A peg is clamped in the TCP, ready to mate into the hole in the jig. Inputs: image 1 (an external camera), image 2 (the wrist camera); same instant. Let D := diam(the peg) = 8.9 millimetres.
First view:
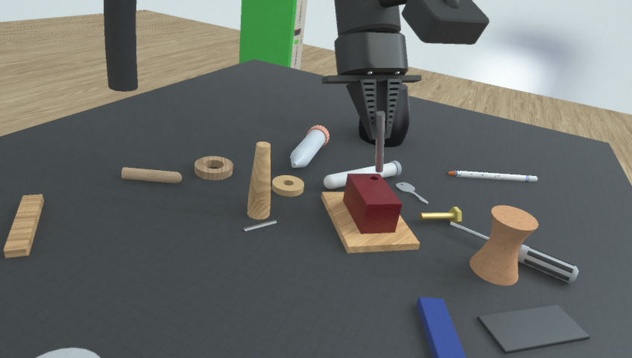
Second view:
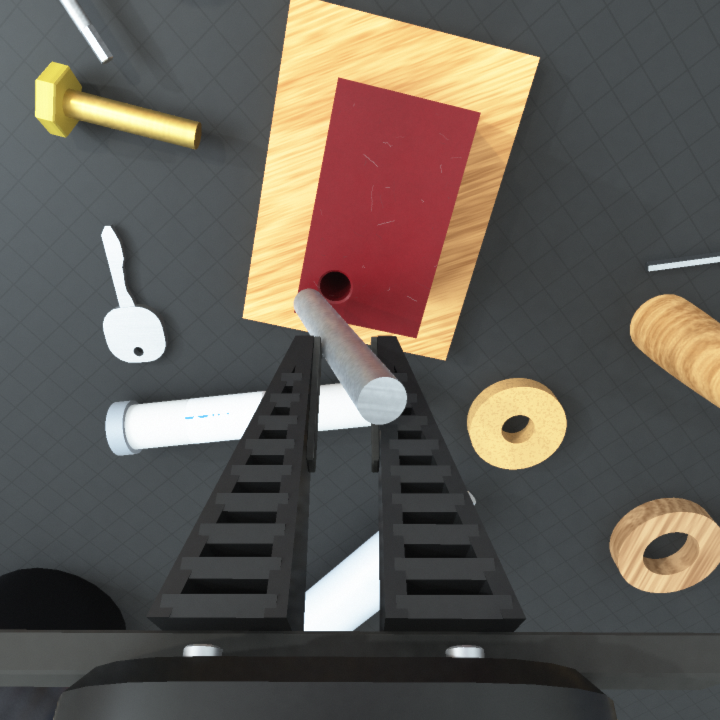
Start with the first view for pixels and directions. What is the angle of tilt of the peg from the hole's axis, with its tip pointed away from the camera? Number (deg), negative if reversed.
13
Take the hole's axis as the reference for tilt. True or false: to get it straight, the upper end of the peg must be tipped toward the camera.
False
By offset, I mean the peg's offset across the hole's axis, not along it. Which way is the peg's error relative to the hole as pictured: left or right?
Right
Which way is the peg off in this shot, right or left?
It's off to the right.
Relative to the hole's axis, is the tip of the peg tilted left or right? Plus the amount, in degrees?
9° right
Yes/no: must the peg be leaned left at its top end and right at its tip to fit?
no
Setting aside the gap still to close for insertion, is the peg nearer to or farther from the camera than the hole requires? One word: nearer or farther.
farther
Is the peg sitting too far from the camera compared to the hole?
Yes
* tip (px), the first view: (379, 170)
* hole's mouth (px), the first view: (373, 177)
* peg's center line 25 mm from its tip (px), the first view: (379, 152)
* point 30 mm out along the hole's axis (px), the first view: (379, 153)
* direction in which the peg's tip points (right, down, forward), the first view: [0.07, 0.77, 0.63]
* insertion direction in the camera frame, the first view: [-0.12, 0.88, 0.47]
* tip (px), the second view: (308, 303)
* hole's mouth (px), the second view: (335, 287)
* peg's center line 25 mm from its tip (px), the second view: (326, 326)
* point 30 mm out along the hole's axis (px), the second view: (330, 322)
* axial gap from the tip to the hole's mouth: 7.1 mm
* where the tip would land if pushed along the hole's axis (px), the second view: (310, 296)
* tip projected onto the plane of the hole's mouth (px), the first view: (377, 175)
